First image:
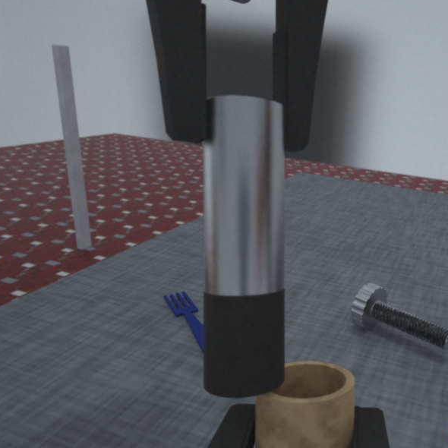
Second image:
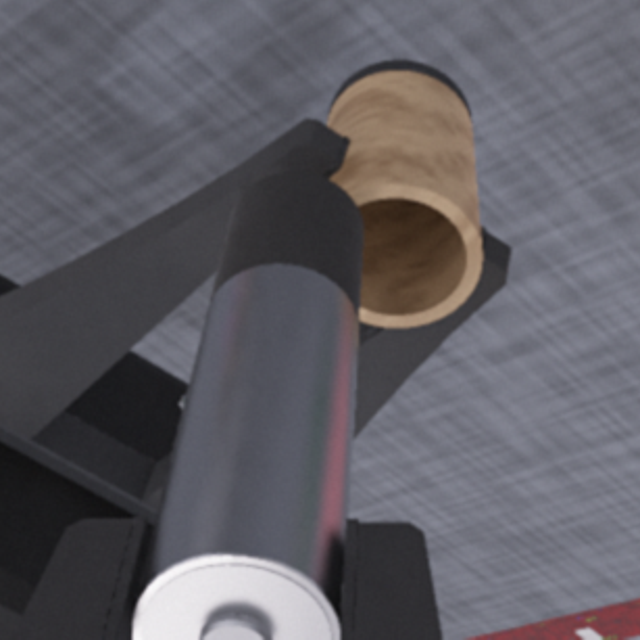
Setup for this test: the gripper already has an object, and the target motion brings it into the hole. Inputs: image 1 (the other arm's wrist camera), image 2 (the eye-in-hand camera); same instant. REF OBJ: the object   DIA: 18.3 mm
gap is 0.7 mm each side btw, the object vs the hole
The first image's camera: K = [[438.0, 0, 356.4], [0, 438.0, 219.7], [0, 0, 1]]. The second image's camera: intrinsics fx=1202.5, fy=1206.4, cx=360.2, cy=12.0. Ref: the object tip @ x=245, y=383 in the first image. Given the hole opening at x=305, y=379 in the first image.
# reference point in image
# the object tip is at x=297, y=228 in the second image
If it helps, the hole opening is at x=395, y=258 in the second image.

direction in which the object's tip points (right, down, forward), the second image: [0.03, -0.37, 0.93]
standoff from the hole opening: 0.6 mm
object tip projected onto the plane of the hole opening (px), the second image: x=297, y=226

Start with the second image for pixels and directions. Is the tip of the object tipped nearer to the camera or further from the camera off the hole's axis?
further

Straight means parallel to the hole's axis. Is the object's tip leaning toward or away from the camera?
It's leaning away from the camera.
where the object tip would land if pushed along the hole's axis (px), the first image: x=245, y=385
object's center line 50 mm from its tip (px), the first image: x=244, y=169
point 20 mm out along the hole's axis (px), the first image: x=306, y=298
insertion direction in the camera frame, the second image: [0.04, -0.42, 0.91]

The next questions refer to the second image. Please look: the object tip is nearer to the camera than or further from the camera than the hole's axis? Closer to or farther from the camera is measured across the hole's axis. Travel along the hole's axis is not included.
nearer

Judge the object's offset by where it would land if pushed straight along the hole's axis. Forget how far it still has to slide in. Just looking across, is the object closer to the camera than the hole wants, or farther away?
closer

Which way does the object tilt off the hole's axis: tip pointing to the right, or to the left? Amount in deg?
left, 0.6 deg
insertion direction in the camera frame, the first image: [-0.02, 1.00, 0.06]
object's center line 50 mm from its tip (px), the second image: x=255, y=506
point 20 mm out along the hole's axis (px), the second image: x=392, y=356

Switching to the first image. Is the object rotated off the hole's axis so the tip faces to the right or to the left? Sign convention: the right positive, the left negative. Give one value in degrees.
+0.5

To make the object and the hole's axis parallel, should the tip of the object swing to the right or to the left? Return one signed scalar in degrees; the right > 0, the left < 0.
-0.5

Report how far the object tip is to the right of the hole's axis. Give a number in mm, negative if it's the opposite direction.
-14.2

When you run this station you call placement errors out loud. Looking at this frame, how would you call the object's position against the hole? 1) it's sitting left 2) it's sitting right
1
